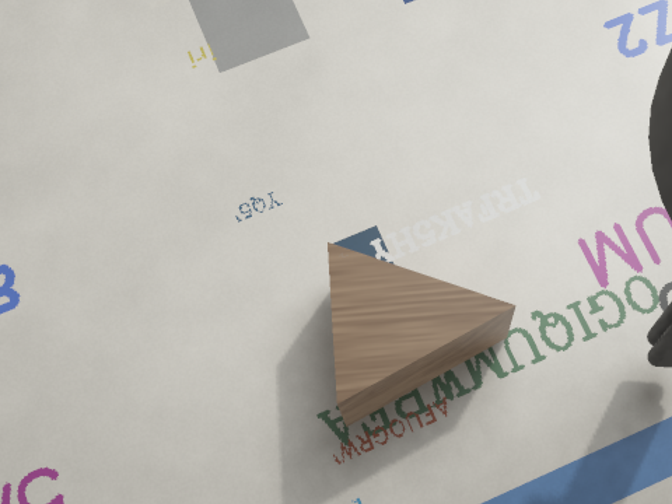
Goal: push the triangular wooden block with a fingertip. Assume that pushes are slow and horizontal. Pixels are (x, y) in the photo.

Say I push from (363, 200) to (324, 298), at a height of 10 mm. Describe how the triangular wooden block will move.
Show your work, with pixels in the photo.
In the photo, it goes mostly down.
The center of mass is at (395, 332). Projected to the push's height, it's at (396, 338).
The push's line passes left of the center of mass.
Pushing down, left of the center of mass, turns it counterclockwise.
Answer: It slides, and turns counterclockwise by about 25° (seen from above).
